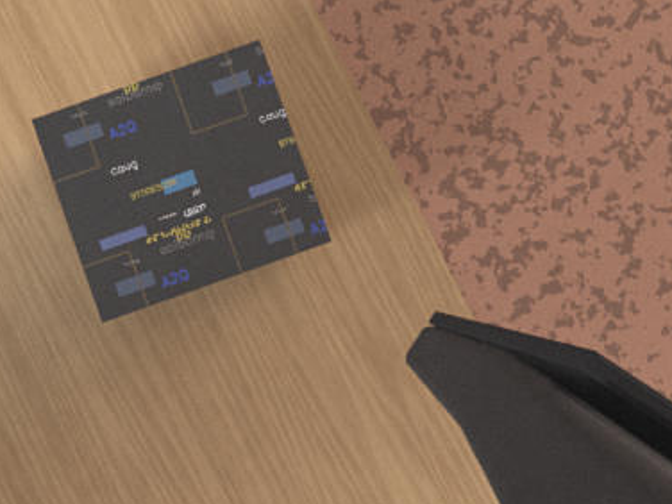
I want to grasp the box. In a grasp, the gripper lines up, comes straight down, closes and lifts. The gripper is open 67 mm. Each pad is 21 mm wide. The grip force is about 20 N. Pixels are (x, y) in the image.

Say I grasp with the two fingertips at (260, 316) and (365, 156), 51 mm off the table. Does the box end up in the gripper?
No
